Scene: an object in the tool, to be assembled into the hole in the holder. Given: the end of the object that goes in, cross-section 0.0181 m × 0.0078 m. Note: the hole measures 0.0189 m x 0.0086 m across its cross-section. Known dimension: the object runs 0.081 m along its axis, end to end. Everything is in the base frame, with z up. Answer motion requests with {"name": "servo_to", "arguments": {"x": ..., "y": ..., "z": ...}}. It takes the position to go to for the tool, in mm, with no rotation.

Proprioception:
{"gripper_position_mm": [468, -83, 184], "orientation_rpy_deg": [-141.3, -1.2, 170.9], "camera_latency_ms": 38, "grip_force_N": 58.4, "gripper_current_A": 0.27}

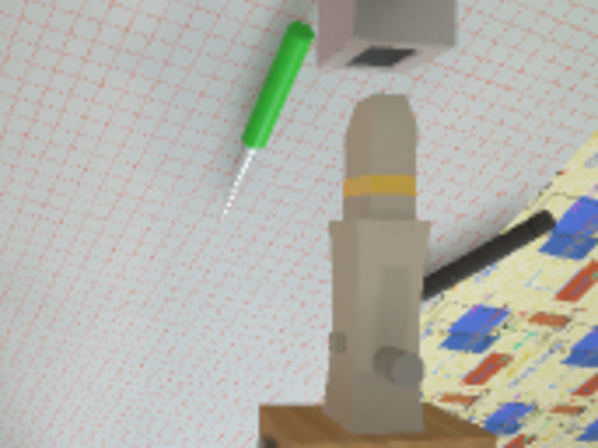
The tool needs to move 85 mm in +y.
{"name": "servo_to", "arguments": {"x": 468, "y": 2, "z": 184}}
